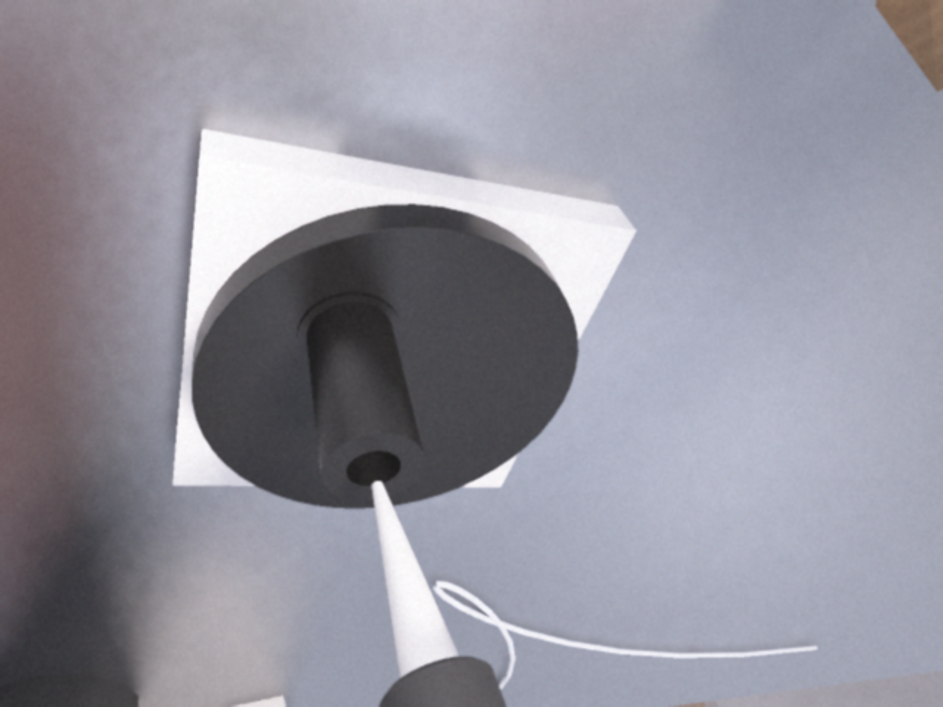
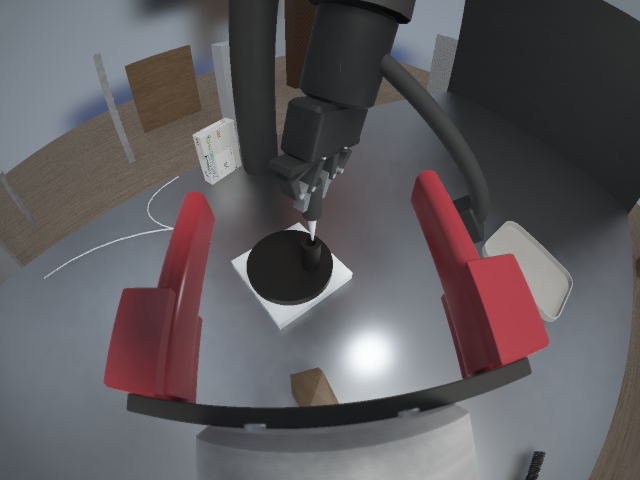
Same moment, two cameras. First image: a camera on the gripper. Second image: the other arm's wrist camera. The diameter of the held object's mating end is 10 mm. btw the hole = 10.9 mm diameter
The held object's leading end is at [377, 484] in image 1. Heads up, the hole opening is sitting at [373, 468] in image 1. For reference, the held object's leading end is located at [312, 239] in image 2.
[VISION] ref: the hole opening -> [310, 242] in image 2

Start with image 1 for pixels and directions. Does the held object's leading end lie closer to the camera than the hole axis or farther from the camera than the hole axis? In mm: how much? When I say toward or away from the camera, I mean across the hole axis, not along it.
2 mm closer

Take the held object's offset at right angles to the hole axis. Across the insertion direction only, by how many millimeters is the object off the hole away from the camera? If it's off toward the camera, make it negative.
-2 mm

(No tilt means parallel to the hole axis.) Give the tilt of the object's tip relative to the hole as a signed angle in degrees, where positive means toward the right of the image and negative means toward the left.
-5°

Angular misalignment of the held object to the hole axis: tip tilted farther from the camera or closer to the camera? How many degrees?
2° farther

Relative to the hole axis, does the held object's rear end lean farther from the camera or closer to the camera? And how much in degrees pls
2° closer
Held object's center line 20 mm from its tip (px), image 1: [403, 574]
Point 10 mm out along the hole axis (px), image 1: [381, 510]
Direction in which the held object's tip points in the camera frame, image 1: [-0.32, -0.63, 0.71]
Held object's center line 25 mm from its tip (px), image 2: [312, 224]
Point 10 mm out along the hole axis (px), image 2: [310, 235]
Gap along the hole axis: 6 mm
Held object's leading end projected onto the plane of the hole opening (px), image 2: [312, 243]
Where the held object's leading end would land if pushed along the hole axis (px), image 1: [372, 461]
